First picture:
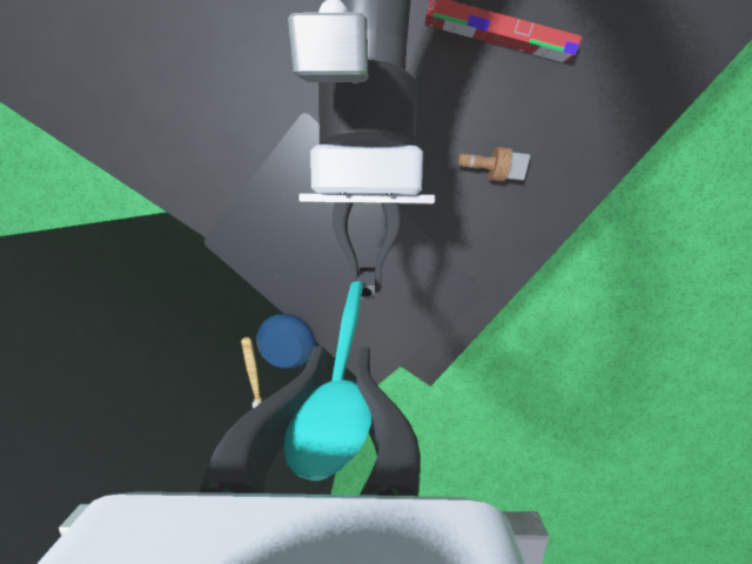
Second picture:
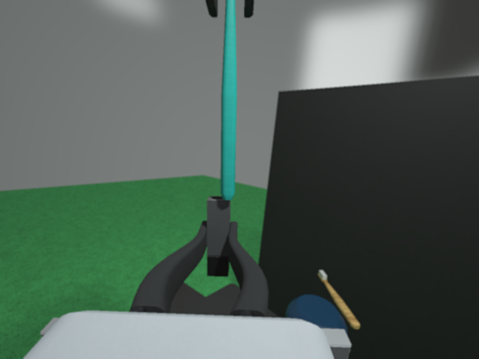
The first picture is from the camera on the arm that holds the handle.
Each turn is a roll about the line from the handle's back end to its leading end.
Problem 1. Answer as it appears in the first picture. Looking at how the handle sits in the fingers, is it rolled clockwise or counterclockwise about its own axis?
Counterclockwise
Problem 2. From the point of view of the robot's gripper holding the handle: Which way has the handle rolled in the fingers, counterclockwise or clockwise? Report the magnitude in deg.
Counterclockwise, 12°
